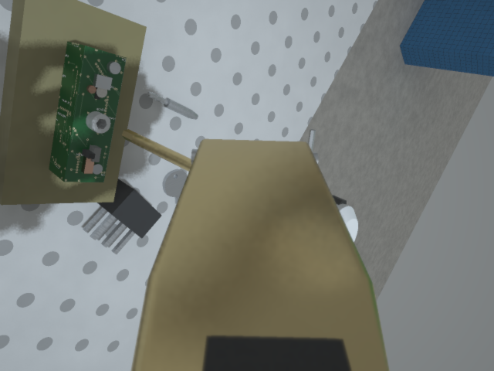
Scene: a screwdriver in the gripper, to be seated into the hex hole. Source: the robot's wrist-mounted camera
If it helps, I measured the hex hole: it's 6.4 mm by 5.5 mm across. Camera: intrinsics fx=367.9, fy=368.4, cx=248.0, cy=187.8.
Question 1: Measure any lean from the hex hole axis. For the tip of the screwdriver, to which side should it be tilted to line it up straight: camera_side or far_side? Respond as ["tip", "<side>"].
["tip", "far_side"]
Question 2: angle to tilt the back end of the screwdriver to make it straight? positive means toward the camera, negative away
+2°
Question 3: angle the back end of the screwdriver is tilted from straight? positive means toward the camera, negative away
-2°
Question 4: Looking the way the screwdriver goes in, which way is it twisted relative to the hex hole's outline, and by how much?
Counterclockwise, 19°
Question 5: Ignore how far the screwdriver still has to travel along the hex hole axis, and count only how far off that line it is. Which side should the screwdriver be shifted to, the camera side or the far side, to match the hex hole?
The camera side, 3.6 mm.
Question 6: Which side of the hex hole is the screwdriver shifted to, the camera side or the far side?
The far side, 3.6 mm.
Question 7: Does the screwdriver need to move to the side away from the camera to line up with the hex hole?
No
